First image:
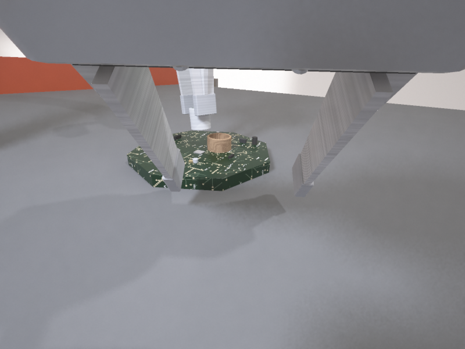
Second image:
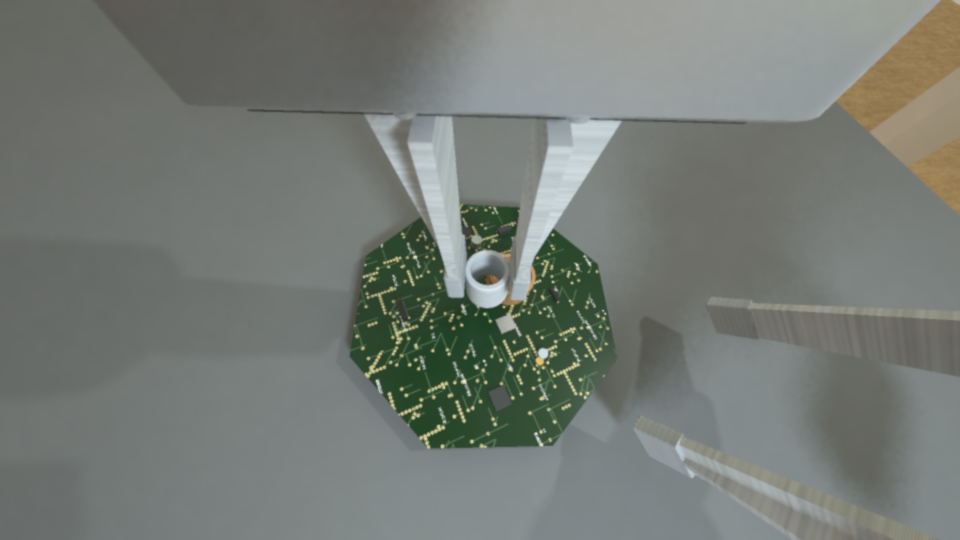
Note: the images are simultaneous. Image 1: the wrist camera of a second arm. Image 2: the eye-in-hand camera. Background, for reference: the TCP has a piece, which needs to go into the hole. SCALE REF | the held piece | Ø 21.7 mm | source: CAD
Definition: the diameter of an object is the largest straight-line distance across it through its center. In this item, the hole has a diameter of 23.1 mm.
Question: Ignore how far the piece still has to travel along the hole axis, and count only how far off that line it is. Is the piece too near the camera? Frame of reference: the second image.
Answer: Yes
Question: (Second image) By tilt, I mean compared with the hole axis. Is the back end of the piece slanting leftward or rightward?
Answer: It slants leftward.
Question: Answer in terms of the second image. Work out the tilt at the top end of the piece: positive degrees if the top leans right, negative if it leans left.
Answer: -6°
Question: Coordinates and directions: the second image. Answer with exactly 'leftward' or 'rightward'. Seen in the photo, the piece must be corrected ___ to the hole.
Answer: rightward
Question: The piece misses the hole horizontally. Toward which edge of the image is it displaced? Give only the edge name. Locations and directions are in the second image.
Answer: left
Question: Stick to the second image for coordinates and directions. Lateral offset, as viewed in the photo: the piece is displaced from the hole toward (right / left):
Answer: Left
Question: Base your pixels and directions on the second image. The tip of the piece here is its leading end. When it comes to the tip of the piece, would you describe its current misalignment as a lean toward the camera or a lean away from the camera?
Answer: Away
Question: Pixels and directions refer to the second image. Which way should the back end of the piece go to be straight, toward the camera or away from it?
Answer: Away from the camera, by 3°.
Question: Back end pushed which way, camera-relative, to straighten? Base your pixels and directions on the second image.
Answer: Away from the camera.
